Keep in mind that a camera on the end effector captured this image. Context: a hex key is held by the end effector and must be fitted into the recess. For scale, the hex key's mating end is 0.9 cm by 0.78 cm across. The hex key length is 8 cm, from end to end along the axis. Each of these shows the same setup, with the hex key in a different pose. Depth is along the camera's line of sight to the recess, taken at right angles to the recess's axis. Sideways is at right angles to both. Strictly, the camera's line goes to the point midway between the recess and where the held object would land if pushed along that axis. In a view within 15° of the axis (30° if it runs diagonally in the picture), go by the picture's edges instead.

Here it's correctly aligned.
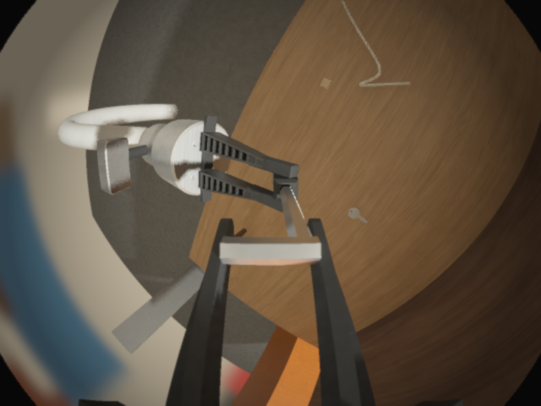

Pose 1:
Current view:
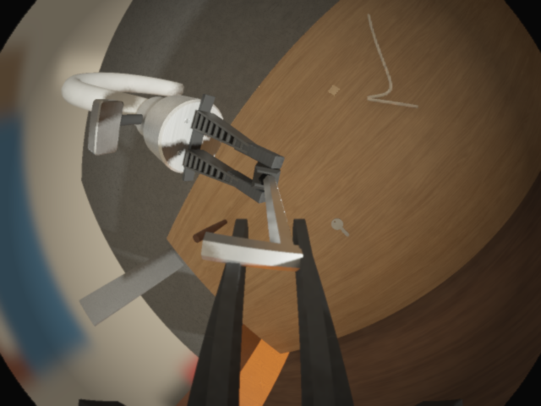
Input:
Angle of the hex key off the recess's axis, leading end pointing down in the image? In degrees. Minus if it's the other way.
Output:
-8

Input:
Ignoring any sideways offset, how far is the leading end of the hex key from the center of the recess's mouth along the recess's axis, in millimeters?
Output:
Can't tell exactly from nearly end-on: about 0 to 11 mm. A side view would help.

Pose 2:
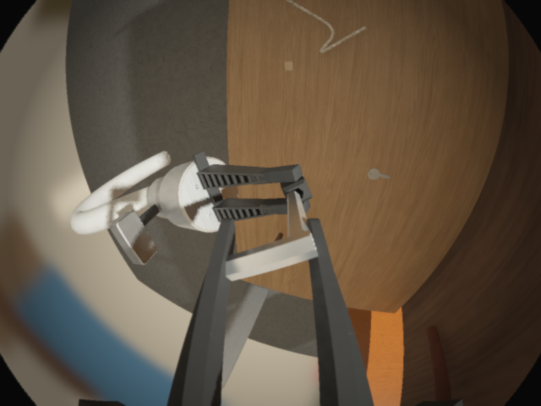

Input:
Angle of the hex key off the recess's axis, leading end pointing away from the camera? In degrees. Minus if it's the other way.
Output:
6

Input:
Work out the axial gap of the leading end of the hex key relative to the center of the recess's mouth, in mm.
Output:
0.8 mm

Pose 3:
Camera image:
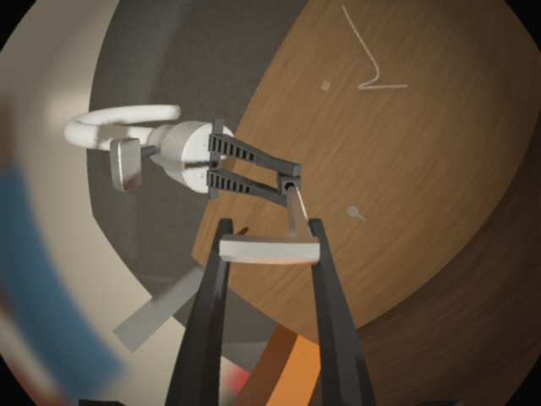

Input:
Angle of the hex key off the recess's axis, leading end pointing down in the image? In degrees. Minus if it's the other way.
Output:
0

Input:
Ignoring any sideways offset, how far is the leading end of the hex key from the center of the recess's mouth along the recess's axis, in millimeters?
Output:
Can't tell exactly from nearly end-on: about 15 to 31 mm. A side view would help.
